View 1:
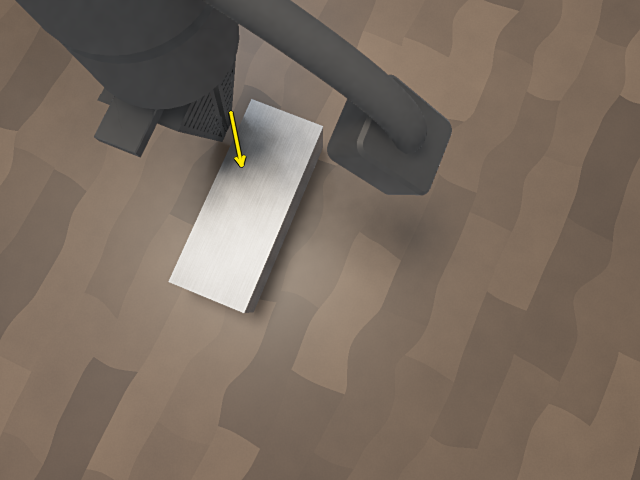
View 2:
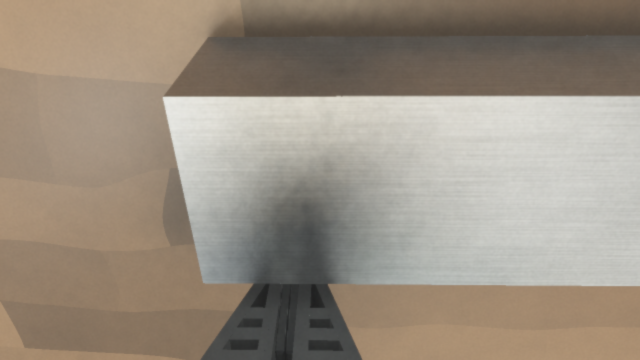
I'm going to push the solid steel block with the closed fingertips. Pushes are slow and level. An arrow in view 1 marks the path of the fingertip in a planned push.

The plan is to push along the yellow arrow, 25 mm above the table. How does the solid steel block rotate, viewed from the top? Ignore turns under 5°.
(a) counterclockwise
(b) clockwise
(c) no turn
b
